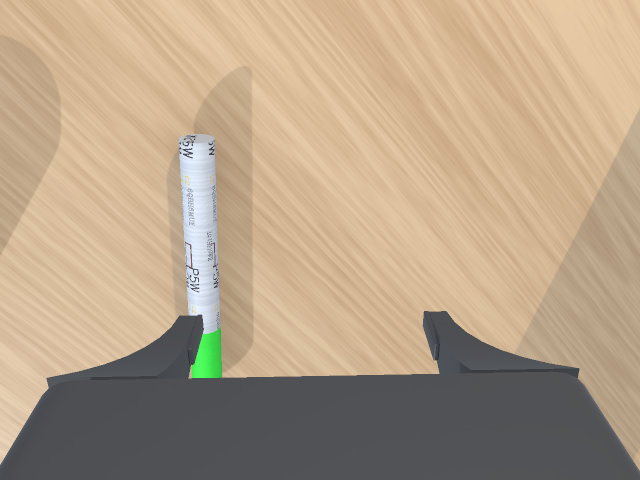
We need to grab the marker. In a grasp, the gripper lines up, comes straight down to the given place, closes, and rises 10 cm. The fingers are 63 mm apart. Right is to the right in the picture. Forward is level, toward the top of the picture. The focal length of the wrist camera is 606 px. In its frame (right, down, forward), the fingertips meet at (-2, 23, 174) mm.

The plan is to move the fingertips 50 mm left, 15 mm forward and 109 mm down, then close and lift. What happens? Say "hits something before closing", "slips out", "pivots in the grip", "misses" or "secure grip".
misses

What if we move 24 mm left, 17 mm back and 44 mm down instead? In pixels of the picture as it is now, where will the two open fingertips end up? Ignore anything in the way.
(159, 296) and (332, 293)

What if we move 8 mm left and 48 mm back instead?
(192, 449) and (388, 445)
